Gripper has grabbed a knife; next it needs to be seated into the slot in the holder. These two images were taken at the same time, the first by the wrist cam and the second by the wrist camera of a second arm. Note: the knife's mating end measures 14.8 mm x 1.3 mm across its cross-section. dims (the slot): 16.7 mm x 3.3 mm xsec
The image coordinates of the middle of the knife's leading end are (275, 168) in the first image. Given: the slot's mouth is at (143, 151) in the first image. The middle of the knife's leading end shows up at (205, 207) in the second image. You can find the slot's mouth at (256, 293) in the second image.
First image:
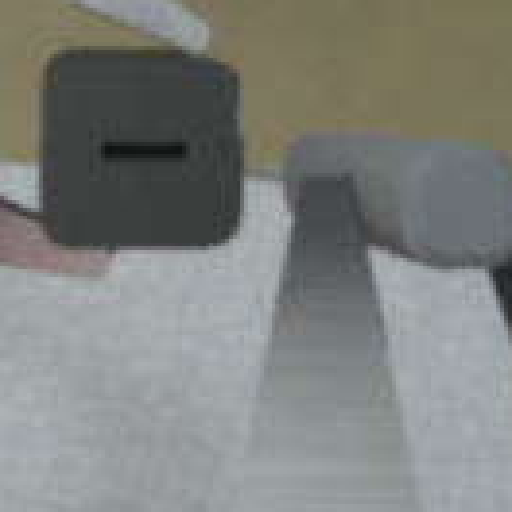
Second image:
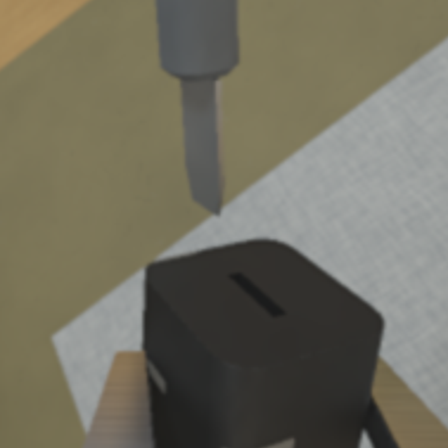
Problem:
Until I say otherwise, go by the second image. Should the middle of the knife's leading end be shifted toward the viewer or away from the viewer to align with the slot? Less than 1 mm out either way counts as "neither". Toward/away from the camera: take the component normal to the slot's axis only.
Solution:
toward
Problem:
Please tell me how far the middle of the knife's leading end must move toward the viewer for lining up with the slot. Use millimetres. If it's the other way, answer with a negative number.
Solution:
+21.6
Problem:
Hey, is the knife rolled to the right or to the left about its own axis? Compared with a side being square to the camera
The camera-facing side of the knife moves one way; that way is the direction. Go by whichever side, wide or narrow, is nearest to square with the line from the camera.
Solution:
right
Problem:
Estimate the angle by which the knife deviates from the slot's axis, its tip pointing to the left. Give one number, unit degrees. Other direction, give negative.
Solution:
-6.3
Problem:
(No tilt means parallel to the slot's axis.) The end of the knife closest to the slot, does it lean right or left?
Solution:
It leans right.
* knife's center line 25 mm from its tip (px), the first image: (313, 175)
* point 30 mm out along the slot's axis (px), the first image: (159, 174)
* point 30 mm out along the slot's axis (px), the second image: (271, 156)
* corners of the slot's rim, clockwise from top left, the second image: (227, 275), (240, 272), (287, 314), (273, 317)
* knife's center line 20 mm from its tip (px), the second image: (201, 125)
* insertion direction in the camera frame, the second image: [-0.01, 0.92, 0.40]
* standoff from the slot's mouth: 7.7 mm
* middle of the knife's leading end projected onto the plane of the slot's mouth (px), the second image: (203, 237)
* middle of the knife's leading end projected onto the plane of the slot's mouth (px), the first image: (267, 162)
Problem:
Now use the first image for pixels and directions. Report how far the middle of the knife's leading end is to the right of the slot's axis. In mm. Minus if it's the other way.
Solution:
+24.7
